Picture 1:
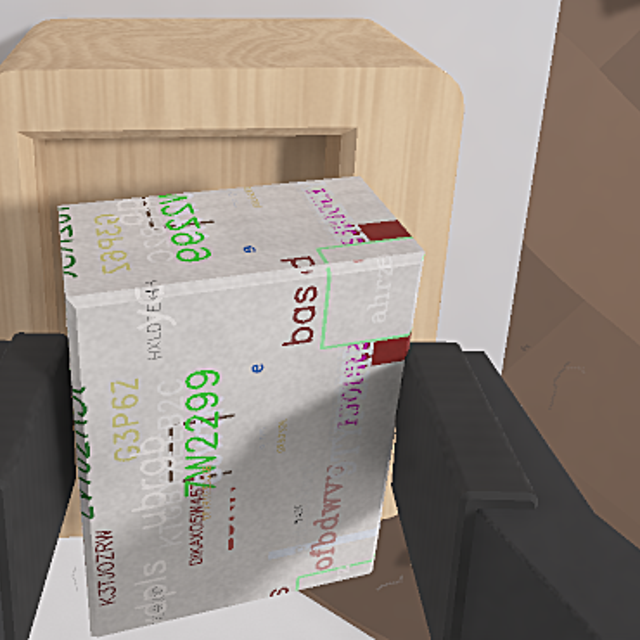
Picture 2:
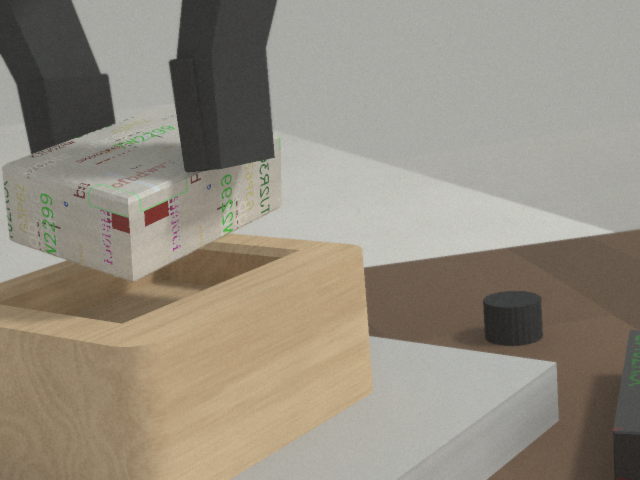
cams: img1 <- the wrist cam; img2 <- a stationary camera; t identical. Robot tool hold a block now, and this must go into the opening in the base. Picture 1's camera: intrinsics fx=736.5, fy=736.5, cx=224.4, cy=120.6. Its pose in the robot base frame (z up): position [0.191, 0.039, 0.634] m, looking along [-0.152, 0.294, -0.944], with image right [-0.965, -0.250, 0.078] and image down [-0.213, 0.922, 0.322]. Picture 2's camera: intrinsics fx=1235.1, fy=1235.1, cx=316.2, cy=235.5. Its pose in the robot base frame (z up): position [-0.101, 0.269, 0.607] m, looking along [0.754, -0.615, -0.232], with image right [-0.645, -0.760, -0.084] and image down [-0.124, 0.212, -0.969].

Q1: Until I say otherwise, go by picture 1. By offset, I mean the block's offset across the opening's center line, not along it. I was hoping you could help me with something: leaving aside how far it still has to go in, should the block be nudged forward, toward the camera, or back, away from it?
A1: back

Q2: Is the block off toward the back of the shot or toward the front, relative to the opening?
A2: Toward the front

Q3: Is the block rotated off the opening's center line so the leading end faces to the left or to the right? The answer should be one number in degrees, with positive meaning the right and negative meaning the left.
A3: -9

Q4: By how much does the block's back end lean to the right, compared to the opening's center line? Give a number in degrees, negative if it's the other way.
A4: 9

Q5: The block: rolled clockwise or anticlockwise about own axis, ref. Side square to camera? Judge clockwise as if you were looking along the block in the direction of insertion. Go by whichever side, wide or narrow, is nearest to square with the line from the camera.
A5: clockwise

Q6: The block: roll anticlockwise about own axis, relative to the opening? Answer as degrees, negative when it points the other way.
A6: 0

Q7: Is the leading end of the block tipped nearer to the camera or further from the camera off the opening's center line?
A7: nearer
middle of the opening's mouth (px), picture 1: [190, 318]
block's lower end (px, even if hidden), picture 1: [210, 350]
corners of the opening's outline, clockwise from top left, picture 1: [30, 143], [344, 138], [322, 461], [56, 475]
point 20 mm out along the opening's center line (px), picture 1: [195, 397]
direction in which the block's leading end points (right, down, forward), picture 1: [-0.24, -0.40, 0.88]
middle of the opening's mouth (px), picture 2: [141, 274]
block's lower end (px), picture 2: [150, 225]
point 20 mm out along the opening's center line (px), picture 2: [132, 199]
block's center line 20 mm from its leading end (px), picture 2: [145, 152]
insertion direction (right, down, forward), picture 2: [0.08, 0.97, 0.23]
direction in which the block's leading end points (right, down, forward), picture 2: [0.00, 0.92, 0.40]
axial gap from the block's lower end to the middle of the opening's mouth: 13 mm
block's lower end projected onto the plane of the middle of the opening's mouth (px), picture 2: [155, 272]
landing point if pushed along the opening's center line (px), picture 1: [205, 304]

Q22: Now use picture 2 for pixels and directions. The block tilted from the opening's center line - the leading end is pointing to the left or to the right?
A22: left

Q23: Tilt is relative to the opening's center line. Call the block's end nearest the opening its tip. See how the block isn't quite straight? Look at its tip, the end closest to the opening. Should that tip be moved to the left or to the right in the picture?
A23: Right
